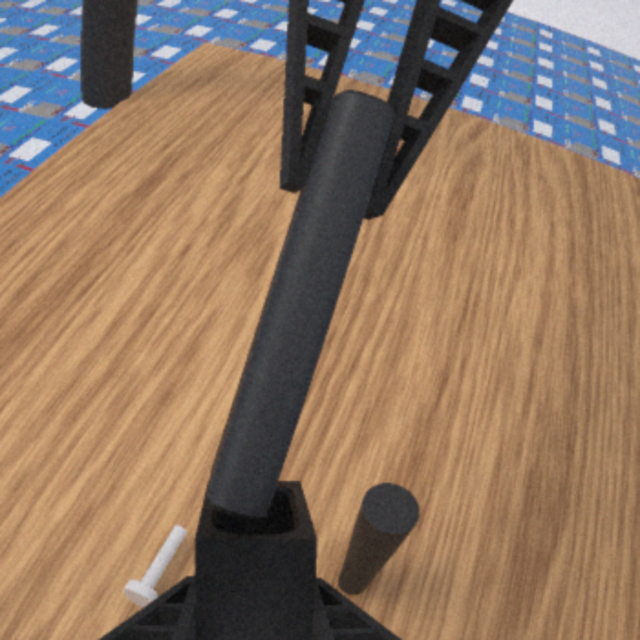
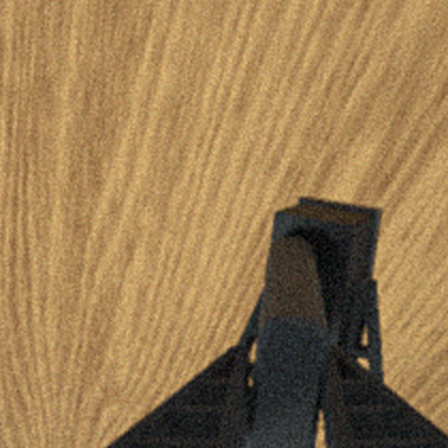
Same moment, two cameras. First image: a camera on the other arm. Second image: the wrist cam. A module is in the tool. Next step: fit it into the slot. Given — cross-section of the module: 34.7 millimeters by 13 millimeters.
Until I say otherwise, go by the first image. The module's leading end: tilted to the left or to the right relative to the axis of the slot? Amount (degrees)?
left, 17°

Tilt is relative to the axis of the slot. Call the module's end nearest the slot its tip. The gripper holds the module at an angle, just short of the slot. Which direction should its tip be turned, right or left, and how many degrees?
Right, 17 degrees

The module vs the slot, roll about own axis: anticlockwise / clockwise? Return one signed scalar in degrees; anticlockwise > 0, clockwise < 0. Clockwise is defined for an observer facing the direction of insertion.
1

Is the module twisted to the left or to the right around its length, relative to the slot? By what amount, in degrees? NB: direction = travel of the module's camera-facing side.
right, 1°

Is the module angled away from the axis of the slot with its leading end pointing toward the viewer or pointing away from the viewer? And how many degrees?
toward, 1°

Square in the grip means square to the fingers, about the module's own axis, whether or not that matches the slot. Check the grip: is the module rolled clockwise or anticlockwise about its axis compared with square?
clockwise
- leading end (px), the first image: x=235, y=495
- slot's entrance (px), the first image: x=255, y=506
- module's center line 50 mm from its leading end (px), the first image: x=305, y=280
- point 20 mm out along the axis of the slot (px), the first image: x=256, y=418
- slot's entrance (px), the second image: x=303, y=295
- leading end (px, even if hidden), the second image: x=285, y=295
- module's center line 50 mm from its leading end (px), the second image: x=285, y=346
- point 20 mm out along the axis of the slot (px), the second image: x=282, y=310
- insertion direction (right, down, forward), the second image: [0.32, 0.03, 0.95]
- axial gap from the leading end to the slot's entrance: 2.5 mm
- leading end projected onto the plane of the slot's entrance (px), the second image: x=288, y=293
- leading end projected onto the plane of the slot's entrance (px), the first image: x=235, y=506
